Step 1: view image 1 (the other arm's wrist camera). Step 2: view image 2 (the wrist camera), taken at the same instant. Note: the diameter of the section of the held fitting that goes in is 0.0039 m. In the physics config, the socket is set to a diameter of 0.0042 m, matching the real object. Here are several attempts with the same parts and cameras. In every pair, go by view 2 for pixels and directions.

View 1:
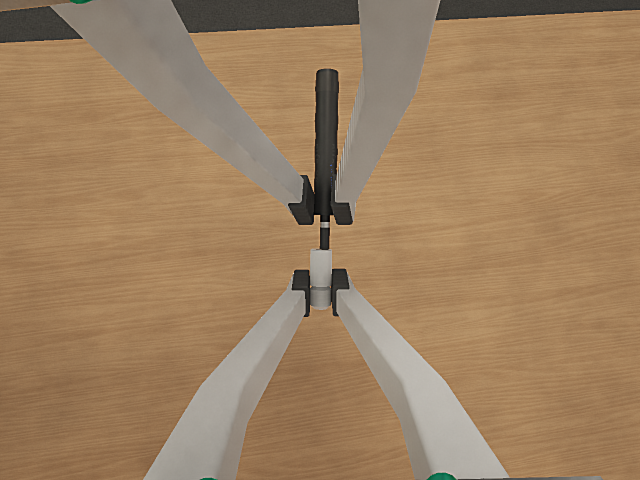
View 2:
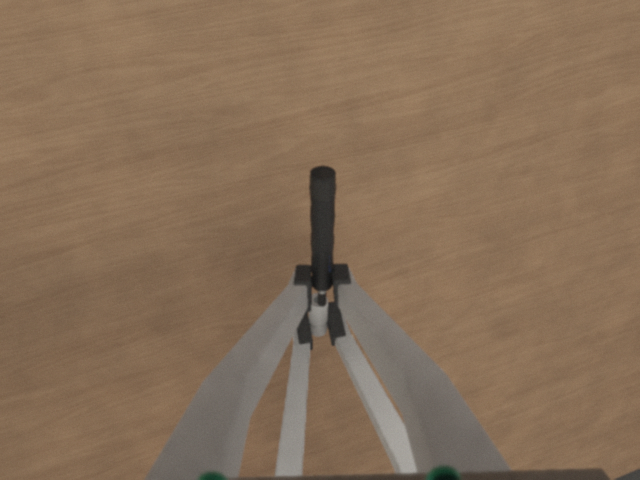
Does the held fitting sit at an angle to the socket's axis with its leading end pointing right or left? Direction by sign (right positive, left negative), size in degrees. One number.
0

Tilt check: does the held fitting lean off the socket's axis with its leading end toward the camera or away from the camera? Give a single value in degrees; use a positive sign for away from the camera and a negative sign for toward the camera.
0

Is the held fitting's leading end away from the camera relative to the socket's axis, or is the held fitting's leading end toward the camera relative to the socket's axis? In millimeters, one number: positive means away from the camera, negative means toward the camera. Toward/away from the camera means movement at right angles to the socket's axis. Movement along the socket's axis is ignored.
-2.2

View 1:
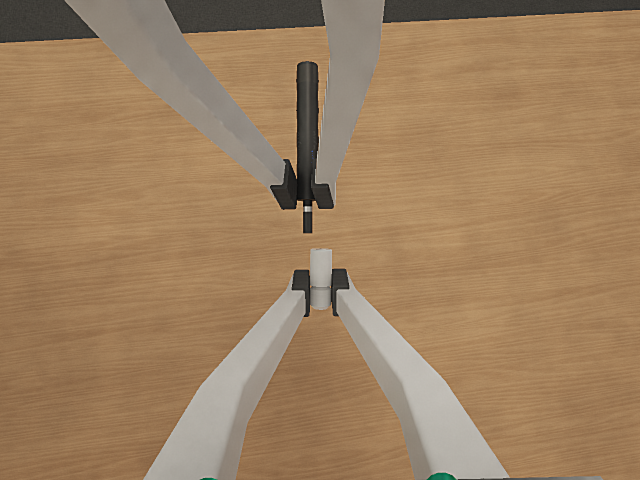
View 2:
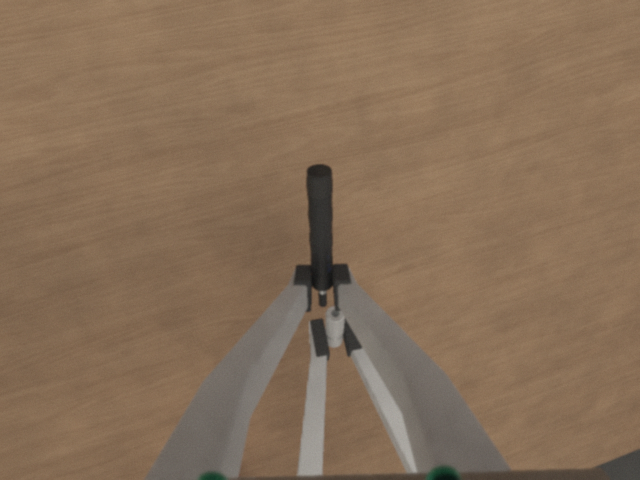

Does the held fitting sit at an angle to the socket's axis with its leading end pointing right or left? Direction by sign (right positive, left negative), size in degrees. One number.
+2

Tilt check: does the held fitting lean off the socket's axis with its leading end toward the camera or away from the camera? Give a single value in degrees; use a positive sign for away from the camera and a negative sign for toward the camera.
-4

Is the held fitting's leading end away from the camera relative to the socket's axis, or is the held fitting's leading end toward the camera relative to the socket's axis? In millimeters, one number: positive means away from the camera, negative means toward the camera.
+0.5

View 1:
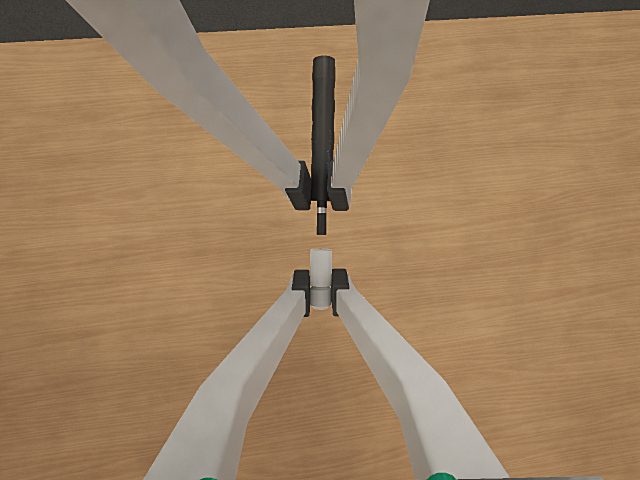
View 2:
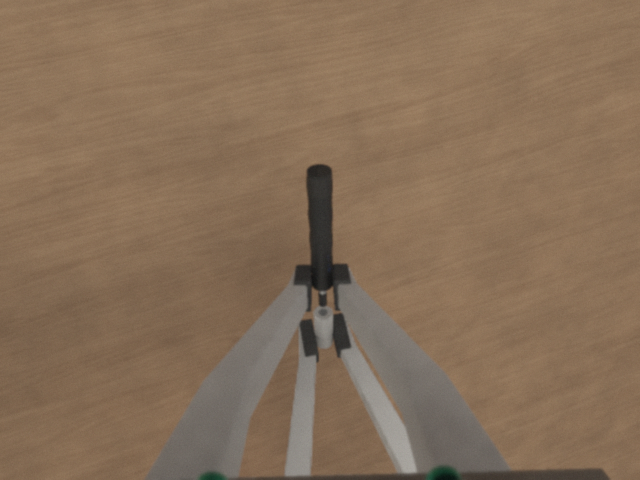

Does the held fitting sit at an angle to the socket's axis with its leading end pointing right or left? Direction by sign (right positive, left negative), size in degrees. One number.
0

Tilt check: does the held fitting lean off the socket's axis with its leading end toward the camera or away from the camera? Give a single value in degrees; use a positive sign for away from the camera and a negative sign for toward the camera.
0

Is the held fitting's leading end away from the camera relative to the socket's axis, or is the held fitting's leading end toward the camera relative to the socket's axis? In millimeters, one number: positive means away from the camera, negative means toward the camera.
0.0

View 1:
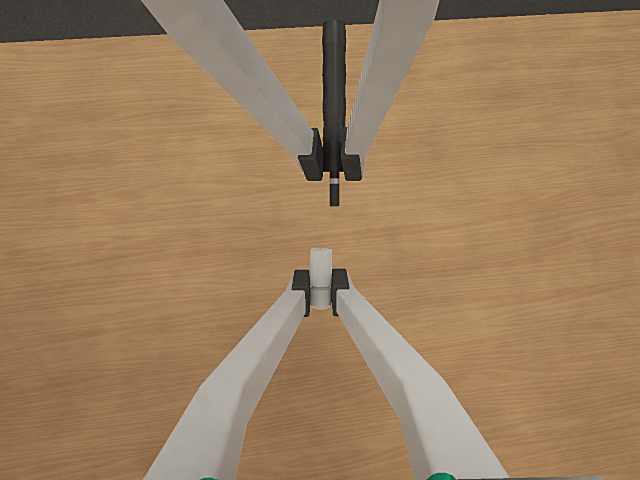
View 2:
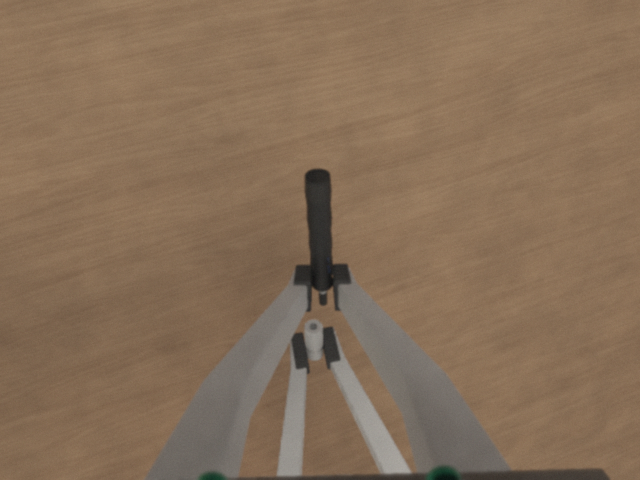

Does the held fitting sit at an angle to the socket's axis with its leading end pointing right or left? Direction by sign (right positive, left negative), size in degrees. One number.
+1

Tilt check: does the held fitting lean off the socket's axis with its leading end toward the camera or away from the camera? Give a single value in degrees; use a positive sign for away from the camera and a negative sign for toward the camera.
+3

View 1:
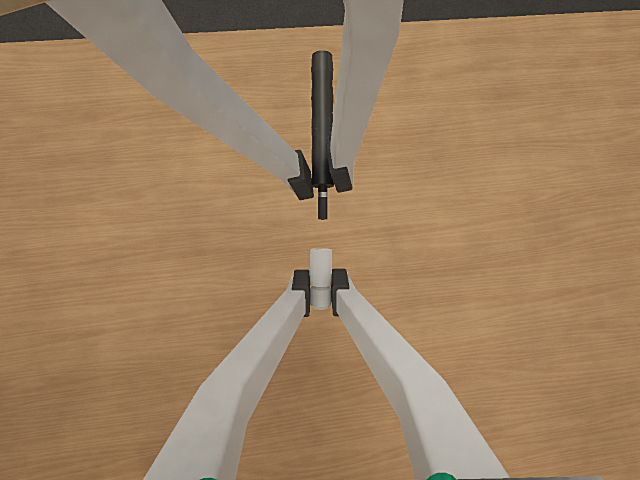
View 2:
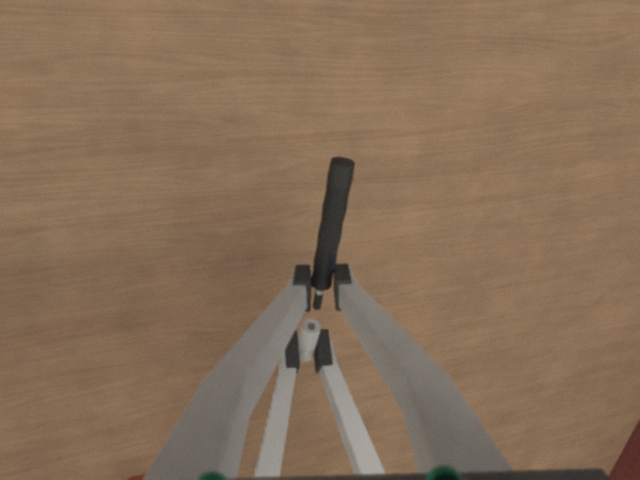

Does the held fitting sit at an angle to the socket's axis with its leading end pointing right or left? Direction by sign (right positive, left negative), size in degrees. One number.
+4

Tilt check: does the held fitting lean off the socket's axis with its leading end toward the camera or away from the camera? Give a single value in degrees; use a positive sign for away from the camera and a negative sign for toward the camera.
-7

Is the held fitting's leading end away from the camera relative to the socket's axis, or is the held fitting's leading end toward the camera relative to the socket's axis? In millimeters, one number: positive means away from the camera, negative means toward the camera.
+1.3

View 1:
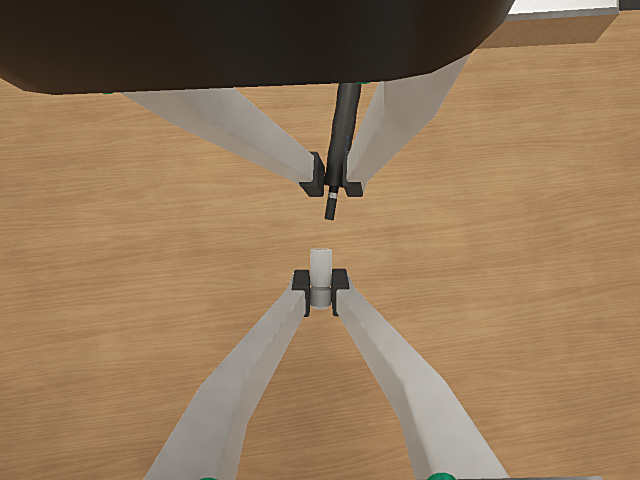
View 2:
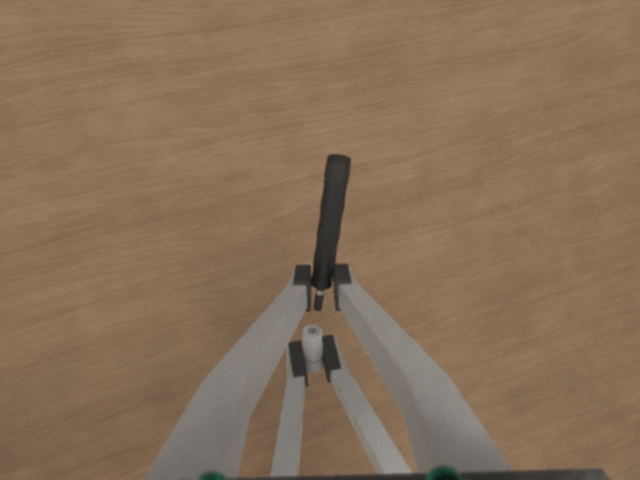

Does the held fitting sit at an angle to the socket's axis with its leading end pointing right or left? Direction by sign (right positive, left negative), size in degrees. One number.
-8

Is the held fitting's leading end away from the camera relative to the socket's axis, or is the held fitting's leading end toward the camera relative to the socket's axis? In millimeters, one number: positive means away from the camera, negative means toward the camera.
+0.8
